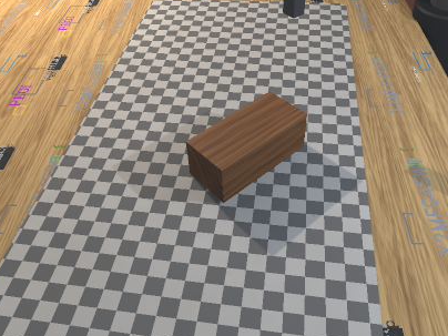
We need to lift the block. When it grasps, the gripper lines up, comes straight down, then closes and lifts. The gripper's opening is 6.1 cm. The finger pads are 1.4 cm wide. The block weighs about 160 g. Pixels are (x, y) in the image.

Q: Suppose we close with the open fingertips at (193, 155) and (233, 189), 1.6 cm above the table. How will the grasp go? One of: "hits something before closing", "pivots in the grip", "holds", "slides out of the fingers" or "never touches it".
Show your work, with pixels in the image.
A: Way in: clear.
The fingers overlap it by 2.9 cm from their tips.
Width at the pads: 5.1 cm
Once gripped, the pads press on it head-on.
Weight: about 160 g
Center of mass: (248, 143), 4.7 cm horizontally from the middle of where it's gripped
The pads can hold that.
Answer: holds
